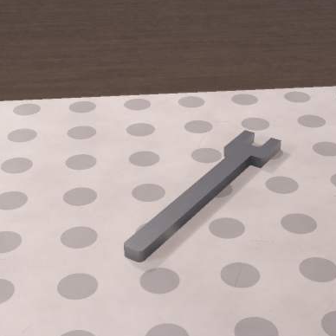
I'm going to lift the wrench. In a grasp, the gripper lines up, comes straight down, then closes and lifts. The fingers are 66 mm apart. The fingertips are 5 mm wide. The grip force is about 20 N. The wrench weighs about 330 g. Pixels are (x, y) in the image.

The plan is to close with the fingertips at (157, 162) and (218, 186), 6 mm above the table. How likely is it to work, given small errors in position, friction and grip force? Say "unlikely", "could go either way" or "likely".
could go either way
